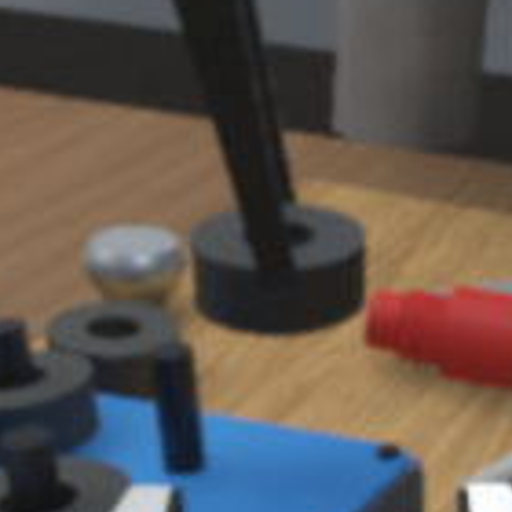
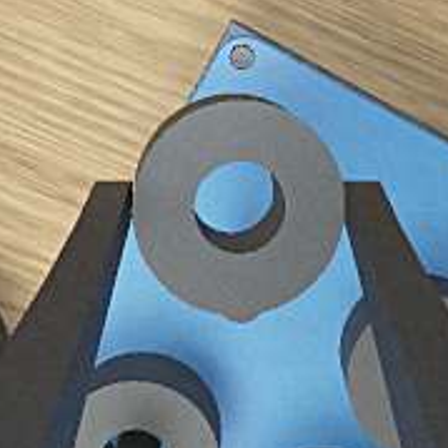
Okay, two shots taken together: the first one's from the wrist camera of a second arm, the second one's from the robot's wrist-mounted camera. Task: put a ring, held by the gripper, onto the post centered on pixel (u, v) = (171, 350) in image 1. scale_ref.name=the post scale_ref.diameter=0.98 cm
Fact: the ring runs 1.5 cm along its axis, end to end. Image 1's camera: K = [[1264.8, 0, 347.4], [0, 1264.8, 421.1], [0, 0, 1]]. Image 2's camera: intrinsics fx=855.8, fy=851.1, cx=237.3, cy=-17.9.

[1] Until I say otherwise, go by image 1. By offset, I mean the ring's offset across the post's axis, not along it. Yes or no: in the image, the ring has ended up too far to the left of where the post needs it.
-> No
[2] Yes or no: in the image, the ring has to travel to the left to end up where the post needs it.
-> Yes
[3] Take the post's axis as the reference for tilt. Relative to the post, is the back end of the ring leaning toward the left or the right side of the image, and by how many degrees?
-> Toward the right side, 2 degrees
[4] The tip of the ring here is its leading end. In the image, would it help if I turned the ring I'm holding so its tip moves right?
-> Yes
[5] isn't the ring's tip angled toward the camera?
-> no
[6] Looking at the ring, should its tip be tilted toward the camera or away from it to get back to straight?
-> toward
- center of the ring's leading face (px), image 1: (280, 299)
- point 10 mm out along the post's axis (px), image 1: (165, 306)
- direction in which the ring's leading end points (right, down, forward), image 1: [0.00, 0.87, 0.50]
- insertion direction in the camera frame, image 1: [0.05, 0.91, 0.41]
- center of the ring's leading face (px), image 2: (231, 190)
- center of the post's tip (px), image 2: (240, 299)
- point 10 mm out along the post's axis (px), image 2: (241, 319)
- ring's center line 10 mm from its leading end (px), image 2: (237, 201)
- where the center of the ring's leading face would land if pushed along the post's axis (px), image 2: (232, 178)
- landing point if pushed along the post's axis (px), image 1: (283, 340)
